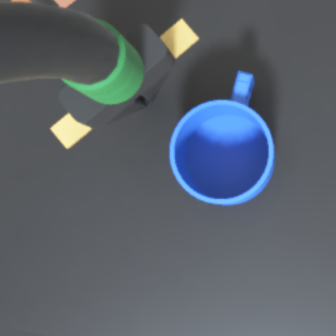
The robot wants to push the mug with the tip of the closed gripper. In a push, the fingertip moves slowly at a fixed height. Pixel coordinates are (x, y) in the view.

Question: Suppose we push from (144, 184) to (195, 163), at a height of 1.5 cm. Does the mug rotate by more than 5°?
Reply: No.

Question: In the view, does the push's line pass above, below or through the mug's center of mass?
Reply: Through it

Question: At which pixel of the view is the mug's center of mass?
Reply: (227, 148)
